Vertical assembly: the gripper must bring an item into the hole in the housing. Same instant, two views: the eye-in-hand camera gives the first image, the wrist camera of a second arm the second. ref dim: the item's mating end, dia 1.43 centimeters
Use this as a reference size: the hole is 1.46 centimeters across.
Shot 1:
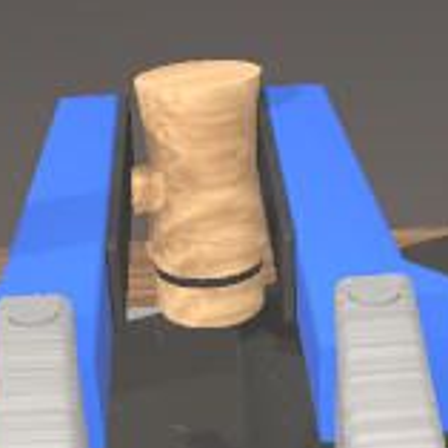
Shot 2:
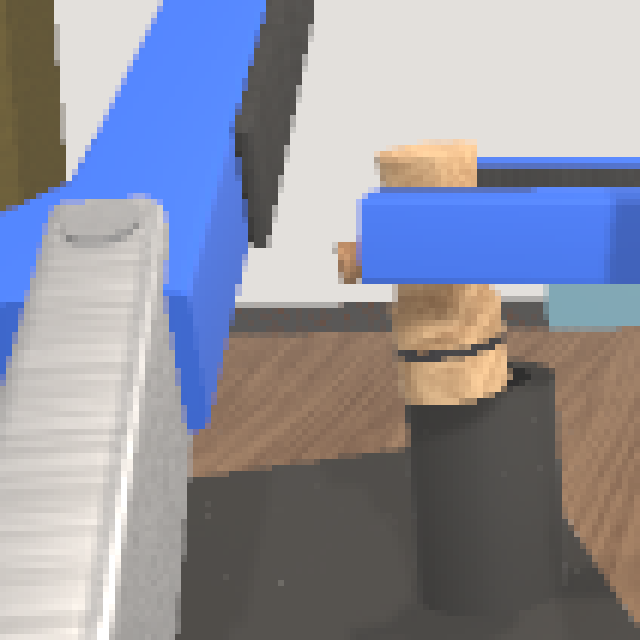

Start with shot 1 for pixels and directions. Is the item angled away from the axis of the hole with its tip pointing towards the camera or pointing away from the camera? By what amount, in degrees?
Towards, 3.2°
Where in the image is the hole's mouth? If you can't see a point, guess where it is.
(312, 314)
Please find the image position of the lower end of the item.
(211, 304)
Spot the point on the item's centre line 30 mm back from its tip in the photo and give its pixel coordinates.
(198, 89)
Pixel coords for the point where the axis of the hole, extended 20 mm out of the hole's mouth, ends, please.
(310, 179)
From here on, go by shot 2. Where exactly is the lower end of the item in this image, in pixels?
(455, 390)
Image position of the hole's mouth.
(479, 379)
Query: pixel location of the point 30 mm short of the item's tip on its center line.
(428, 164)
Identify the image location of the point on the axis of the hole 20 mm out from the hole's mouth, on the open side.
(470, 238)
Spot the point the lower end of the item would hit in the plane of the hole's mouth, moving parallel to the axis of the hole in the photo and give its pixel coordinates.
(456, 408)
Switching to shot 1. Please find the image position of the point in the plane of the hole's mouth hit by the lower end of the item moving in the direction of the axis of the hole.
(212, 320)
